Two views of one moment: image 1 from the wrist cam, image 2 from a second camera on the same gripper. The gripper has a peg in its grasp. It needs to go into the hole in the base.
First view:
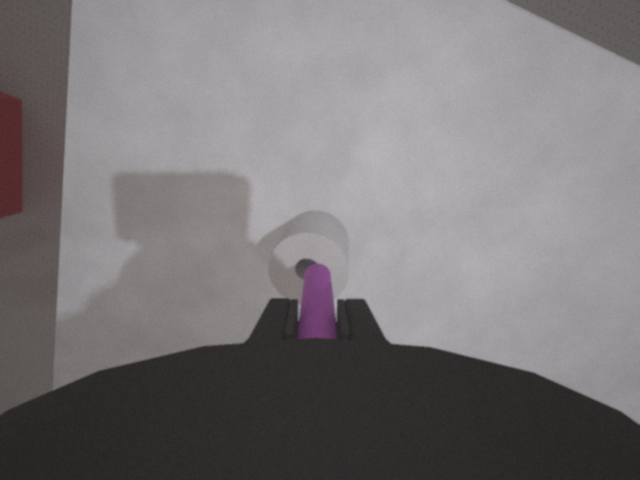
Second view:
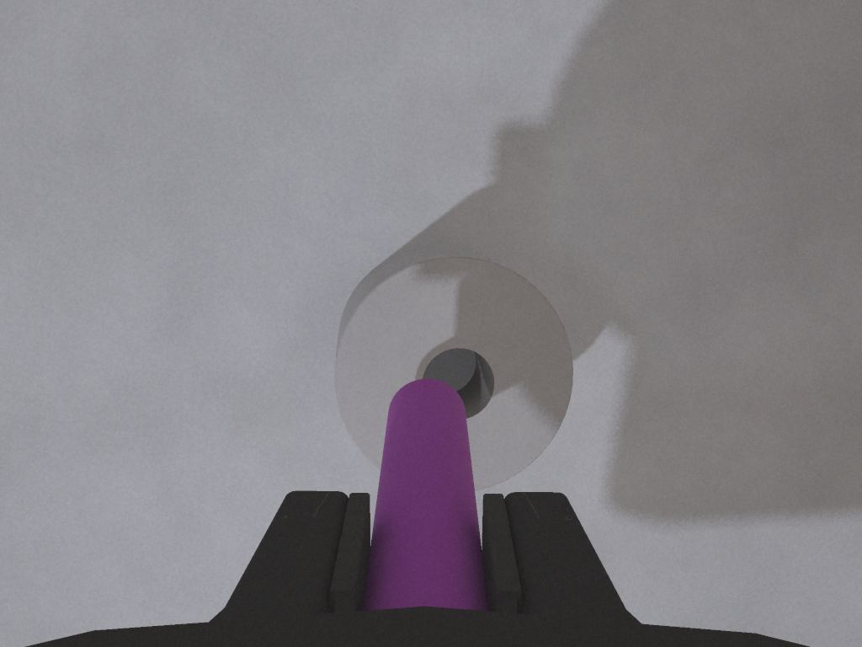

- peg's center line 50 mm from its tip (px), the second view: (425, 569)
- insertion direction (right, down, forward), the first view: [0.09, -0.37, 0.93]
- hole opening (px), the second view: (458, 384)
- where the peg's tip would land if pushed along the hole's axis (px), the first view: (319, 265)
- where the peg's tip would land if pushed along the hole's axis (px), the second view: (421, 400)
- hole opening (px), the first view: (307, 269)
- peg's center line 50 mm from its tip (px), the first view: (317, 330)

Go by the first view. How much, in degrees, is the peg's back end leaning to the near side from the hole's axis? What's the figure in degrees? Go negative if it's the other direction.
8
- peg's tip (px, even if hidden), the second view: (427, 413)

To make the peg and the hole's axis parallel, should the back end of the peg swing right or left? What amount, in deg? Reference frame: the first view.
left, 4 degrees

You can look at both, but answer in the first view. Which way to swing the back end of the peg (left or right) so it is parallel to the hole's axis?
left

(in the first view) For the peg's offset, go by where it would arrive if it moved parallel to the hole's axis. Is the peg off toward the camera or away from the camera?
toward the camera

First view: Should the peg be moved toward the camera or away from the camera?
away from the camera
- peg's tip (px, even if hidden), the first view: (317, 275)
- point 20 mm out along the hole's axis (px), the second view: (473, 408)
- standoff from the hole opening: 11.1 mm
